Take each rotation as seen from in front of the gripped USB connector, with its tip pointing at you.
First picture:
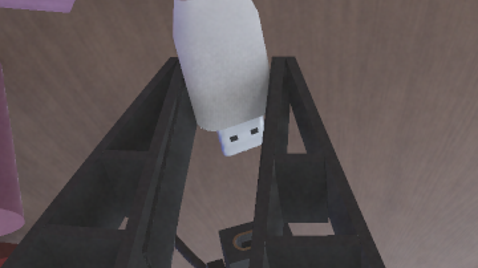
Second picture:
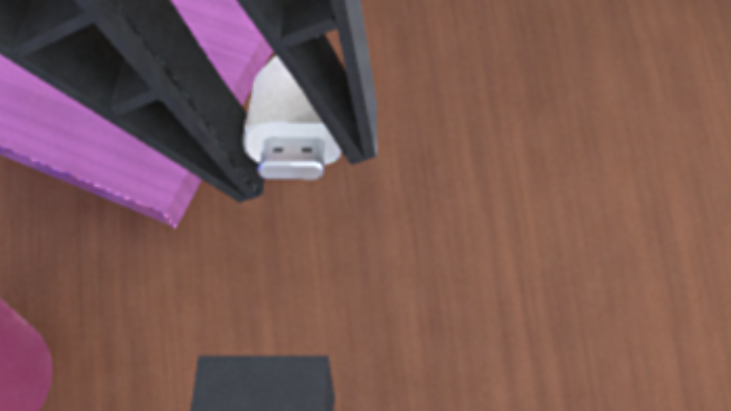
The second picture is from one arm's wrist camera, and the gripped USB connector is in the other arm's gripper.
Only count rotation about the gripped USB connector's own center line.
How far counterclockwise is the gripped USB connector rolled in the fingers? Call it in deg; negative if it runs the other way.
-26
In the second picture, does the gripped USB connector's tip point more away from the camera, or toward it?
toward
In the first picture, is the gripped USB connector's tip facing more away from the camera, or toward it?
away
